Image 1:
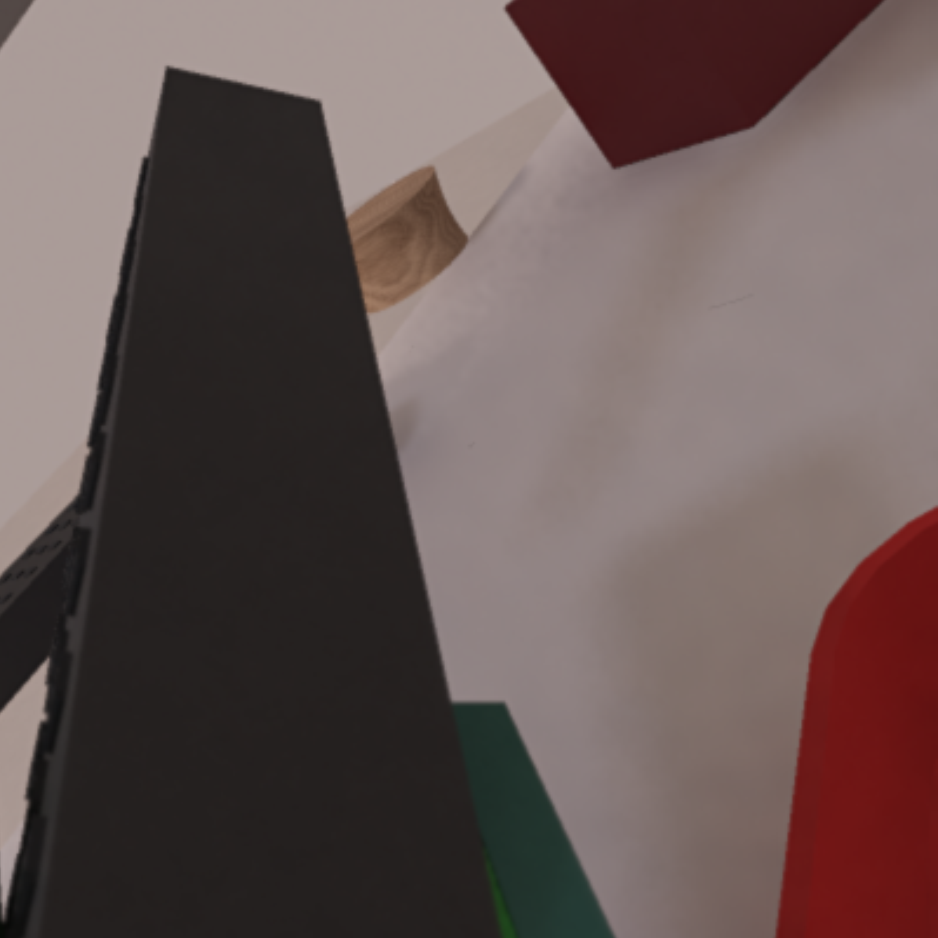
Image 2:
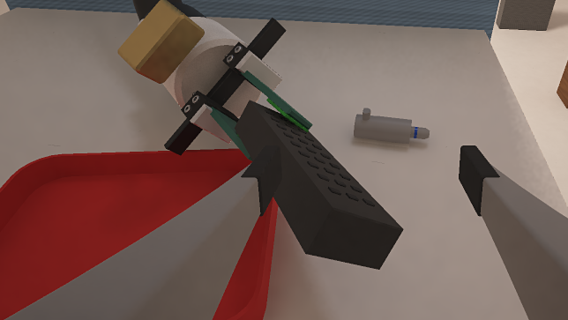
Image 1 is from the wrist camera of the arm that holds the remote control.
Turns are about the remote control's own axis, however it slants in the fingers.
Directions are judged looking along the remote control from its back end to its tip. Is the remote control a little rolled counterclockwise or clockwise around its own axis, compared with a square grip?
clockwise
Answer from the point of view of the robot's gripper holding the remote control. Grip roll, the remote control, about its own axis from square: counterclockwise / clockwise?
clockwise
